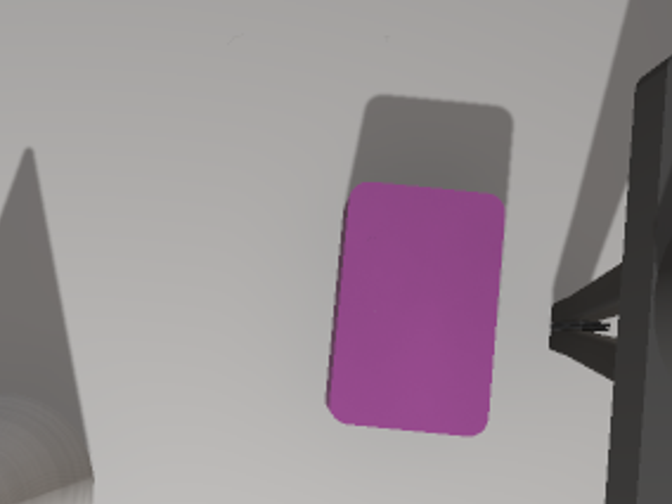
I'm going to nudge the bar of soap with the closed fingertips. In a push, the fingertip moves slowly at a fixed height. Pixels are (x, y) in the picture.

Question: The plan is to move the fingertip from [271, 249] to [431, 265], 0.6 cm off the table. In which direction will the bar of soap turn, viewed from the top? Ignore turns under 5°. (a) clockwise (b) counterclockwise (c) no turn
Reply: a
